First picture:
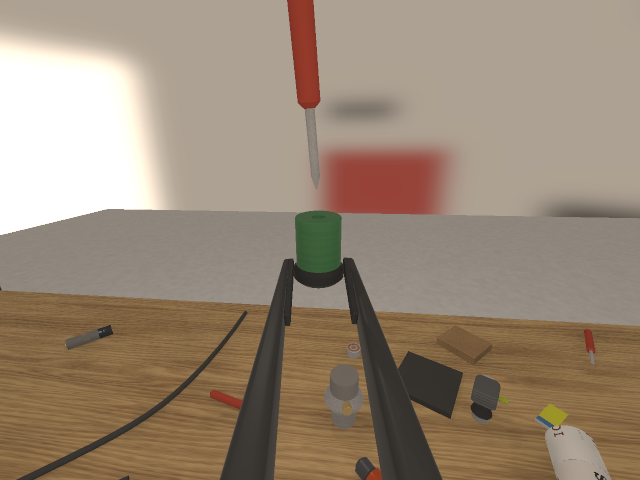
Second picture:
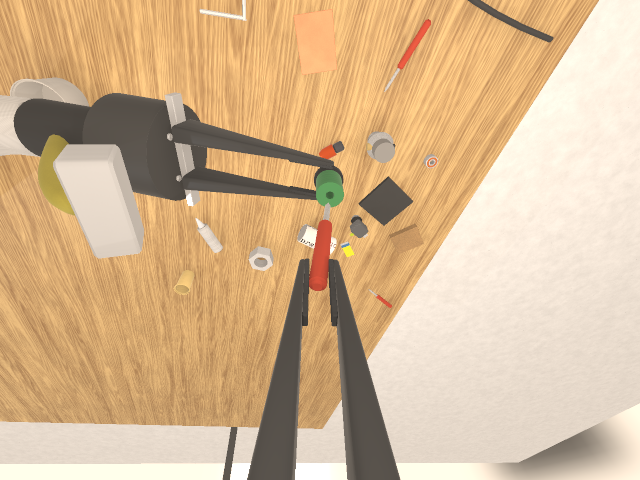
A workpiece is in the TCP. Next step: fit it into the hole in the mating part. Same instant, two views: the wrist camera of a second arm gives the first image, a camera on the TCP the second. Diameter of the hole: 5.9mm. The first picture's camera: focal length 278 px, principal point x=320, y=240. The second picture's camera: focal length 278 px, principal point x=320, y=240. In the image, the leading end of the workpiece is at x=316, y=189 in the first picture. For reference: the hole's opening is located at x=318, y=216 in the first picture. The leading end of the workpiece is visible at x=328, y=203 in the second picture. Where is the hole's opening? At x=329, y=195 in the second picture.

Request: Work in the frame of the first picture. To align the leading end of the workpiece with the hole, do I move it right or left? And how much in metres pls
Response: Right, 0.0006 m
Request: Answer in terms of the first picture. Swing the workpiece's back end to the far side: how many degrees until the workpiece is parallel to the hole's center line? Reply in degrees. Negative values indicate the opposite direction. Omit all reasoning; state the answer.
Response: 6
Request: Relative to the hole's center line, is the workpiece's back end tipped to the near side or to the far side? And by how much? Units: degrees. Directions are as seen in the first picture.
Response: Near side, 6°
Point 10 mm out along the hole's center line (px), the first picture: x=318, y=193
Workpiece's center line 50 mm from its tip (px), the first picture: x=303, y=39
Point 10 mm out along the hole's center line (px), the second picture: x=330, y=202
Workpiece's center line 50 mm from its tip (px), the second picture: x=323, y=242
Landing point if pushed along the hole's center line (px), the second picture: x=327, y=194
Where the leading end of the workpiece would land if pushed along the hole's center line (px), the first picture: x=316, y=217
